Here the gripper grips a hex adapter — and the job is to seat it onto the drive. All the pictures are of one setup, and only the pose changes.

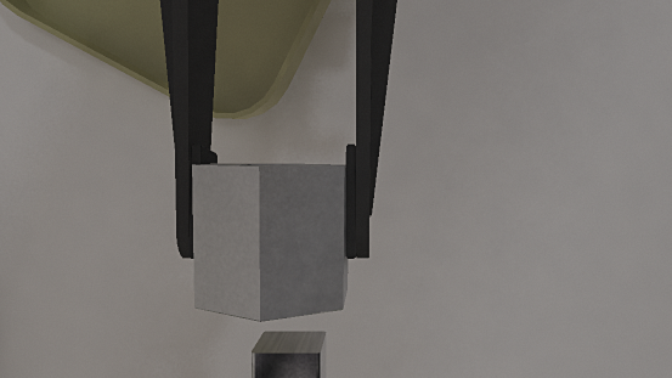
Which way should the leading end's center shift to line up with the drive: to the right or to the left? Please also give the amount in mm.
2.5 mm right
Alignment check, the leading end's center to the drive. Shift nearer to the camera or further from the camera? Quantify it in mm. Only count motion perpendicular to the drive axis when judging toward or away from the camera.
1.5 mm further
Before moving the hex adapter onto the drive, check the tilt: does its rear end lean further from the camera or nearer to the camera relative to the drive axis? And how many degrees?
0°

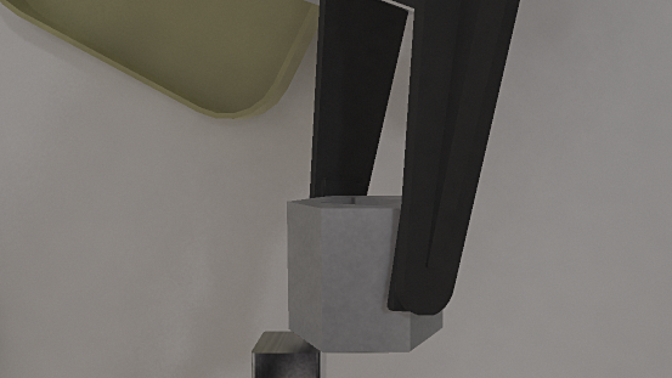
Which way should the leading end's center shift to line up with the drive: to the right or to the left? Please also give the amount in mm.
14.5 mm left
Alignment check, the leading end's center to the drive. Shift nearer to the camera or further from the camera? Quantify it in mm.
0.2 mm nearer
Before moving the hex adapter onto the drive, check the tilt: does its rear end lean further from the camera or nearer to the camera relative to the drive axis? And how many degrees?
0°

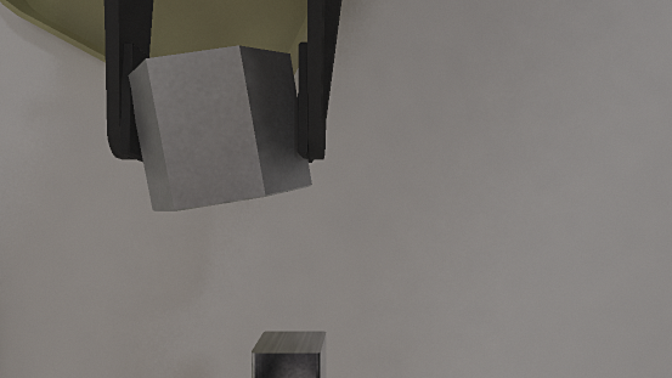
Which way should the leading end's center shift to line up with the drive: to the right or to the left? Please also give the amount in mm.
10.2 mm right
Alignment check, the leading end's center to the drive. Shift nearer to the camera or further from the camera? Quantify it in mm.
2.4 mm nearer
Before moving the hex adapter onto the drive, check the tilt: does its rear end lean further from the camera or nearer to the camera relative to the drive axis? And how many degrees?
2° further

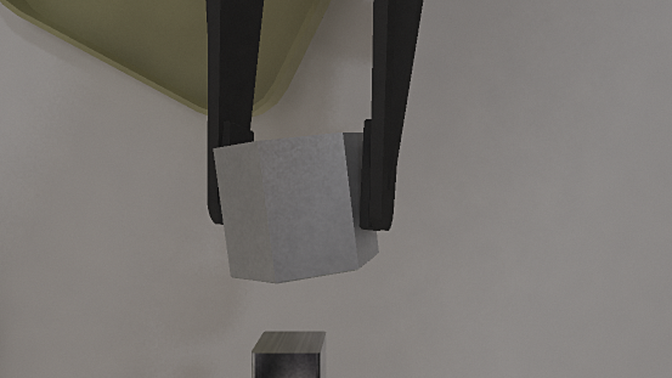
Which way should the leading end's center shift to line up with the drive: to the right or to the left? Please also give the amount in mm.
3.5 mm left
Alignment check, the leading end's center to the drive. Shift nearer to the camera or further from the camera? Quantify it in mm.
5.2 mm nearer
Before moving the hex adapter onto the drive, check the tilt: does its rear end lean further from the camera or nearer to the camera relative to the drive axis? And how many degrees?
1° further
